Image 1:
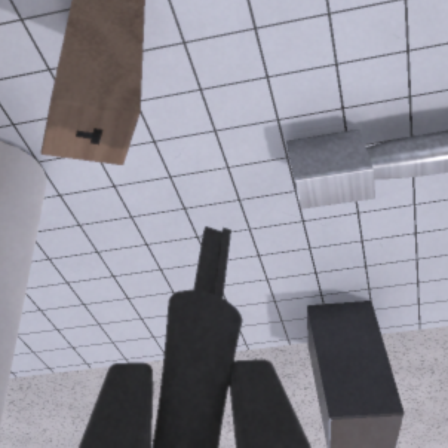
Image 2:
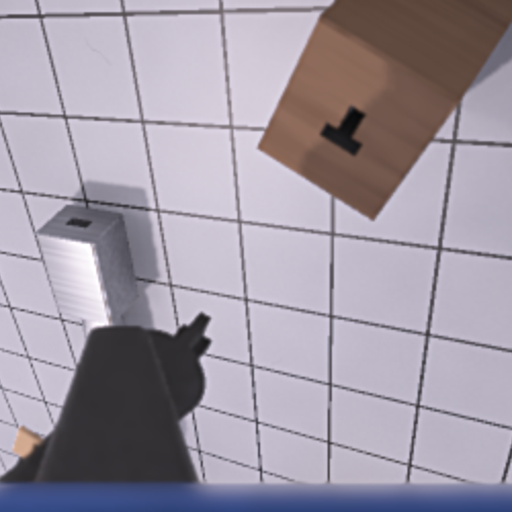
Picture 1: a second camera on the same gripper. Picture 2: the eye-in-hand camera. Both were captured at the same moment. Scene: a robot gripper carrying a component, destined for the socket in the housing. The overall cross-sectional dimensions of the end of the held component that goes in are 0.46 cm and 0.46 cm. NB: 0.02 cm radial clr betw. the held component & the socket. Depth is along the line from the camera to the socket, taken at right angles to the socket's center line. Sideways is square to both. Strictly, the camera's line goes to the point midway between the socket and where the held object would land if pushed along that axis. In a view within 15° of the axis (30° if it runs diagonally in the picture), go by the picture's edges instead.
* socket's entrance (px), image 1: [88, 135]
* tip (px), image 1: [216, 232]
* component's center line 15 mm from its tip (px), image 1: [202, 325]
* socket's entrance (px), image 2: [347, 128]
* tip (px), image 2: [200, 327]
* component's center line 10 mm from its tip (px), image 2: [169, 362]
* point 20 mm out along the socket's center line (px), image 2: [274, 218]
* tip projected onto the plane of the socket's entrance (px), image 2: [247, 268]
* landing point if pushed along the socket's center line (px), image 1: [210, 159]
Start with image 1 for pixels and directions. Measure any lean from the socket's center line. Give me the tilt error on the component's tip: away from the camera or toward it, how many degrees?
Away from the camera, 2.5°
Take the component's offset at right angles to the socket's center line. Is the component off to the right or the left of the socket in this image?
The right
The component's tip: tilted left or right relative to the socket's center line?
right
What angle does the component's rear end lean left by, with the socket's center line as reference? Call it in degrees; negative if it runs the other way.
+13.4
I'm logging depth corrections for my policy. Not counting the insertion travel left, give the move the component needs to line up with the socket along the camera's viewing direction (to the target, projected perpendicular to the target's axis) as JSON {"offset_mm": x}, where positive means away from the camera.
{"offset_mm": -7}
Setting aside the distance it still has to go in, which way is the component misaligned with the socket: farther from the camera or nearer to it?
Farther
